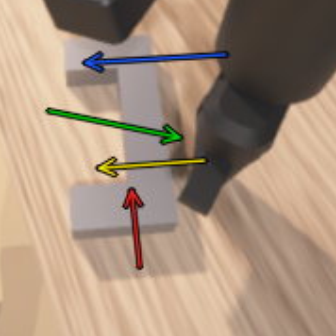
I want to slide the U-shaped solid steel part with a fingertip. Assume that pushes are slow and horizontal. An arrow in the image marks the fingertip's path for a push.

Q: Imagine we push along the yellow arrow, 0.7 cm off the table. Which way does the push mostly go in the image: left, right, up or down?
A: left

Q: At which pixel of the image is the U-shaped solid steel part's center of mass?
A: (125, 128)

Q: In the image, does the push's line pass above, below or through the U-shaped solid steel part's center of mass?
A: Below it

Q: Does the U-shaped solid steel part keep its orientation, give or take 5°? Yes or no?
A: No
